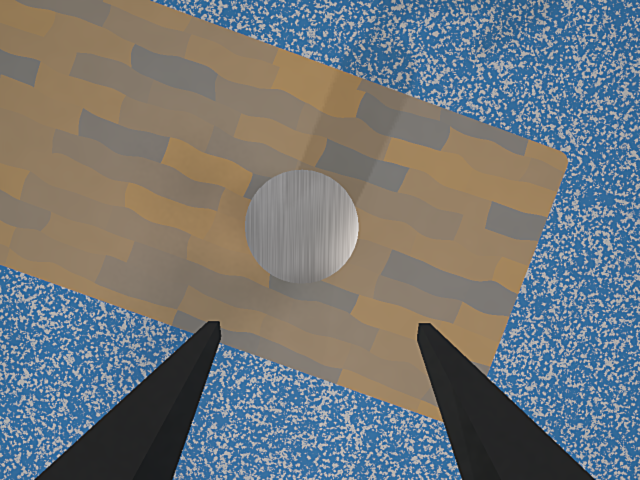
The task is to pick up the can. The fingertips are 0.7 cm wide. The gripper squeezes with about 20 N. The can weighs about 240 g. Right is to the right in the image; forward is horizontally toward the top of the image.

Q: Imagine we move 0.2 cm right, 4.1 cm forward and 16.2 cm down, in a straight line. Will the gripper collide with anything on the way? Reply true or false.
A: true

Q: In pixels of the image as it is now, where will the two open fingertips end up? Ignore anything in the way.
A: (279, 216) and (364, 217)

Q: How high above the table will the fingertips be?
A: 2.1 cm

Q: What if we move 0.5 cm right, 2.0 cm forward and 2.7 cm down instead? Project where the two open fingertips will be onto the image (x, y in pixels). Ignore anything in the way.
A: (251, 262) and (413, 263)

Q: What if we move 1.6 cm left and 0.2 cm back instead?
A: (173, 333) and (370, 335)

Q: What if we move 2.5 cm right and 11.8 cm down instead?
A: (306, 278) and (407, 279)

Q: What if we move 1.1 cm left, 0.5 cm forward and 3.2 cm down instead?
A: (215, 295) and (371, 296)
